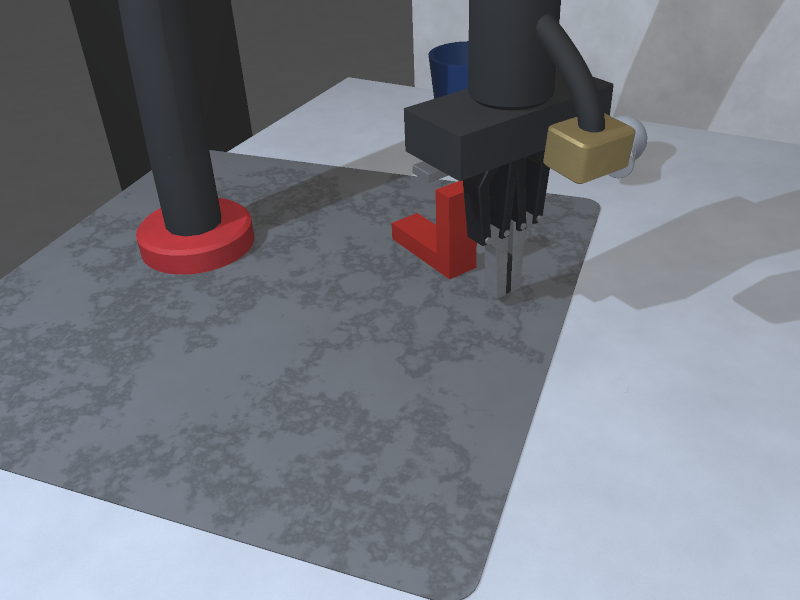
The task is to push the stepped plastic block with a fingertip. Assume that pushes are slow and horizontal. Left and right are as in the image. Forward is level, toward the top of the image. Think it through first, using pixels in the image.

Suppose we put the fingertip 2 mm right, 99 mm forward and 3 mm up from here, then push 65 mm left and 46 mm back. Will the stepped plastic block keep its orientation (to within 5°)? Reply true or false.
Center of mass: (442, 235)
Path: (491, 215) to (410, 248)
Looking along the push, its line passes 12 mm right of the center of mass.
Pushing on the right turns it counterclockwise.
Answer: false
